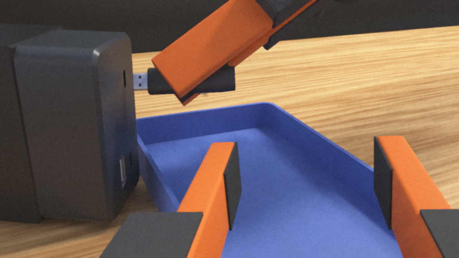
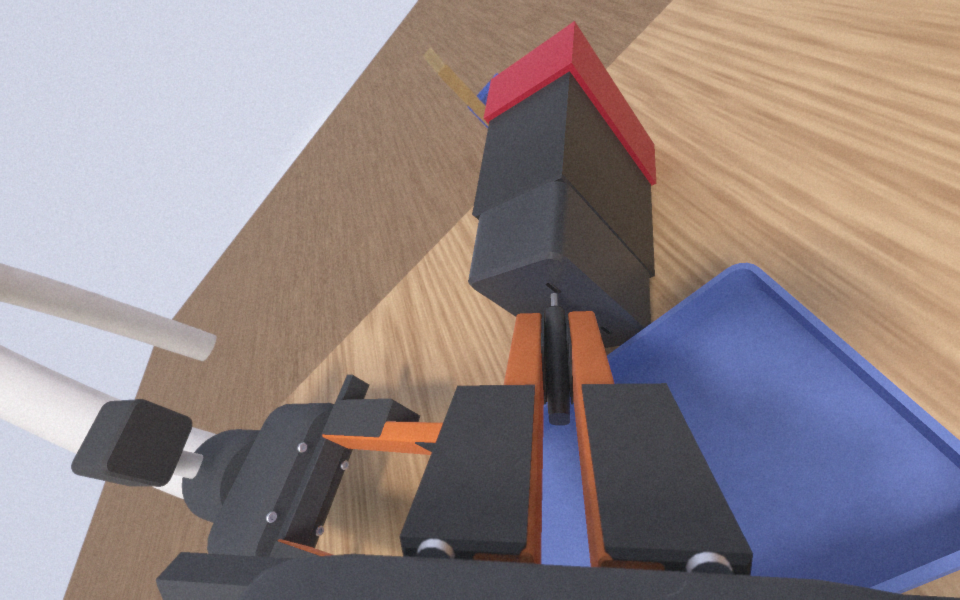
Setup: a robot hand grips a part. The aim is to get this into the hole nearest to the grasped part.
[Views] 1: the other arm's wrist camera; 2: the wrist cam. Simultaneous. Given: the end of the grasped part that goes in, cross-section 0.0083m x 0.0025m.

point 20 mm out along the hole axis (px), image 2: [550, 336]
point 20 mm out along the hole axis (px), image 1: [167, 81]
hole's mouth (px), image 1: [124, 78]
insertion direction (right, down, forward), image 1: [-0.99, -0.06, 0.10]
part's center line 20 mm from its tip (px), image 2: [556, 345]
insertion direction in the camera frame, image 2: [0.14, -0.88, 0.45]
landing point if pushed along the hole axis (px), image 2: [554, 289]
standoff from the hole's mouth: 4 mm

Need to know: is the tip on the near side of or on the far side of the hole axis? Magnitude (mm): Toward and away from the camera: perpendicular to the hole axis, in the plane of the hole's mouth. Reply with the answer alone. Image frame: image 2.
far side, 1 mm
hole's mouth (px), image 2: [553, 288]
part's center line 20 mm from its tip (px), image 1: [176, 80]

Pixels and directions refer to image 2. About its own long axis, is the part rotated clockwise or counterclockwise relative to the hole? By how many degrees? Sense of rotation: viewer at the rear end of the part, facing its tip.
clockwise, 31.7°

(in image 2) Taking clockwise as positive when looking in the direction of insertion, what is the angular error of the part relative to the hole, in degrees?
31.7°
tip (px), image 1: [133, 82]
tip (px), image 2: [554, 299]

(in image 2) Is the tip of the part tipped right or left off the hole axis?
left

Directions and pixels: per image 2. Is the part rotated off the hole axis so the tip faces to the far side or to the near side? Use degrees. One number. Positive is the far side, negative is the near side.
7.1

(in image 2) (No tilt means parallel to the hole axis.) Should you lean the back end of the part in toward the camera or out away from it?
away
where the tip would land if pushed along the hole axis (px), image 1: [124, 81]

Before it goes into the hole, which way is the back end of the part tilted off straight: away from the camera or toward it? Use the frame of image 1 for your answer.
The back end is tilted 7.3° away from the camera.

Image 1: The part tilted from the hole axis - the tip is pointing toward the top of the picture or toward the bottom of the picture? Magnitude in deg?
down, 5.1°

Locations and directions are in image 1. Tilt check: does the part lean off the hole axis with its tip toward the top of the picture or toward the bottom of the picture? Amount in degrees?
down, 5.1°
